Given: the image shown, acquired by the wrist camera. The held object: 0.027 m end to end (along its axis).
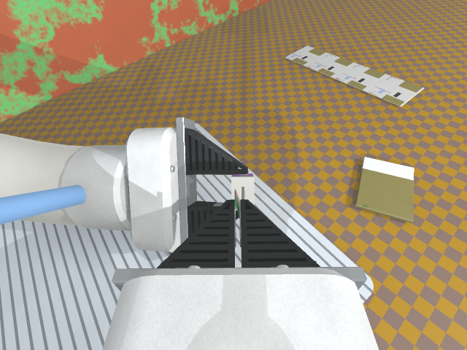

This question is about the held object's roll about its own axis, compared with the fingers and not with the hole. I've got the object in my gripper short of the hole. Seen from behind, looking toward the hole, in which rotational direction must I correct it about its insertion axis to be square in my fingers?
Clockwise
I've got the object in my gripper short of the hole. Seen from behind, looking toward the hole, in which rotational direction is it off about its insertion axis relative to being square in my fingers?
Counter-clockwise
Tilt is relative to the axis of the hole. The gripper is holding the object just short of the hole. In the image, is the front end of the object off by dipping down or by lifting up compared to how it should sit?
up
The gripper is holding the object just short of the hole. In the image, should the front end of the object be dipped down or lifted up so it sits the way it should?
down
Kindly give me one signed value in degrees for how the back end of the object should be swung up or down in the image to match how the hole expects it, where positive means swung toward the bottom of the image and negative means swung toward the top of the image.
-7°
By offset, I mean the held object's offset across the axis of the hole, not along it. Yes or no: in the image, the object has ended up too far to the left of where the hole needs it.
Yes
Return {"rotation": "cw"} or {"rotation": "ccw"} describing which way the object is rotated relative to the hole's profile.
{"rotation": "ccw"}
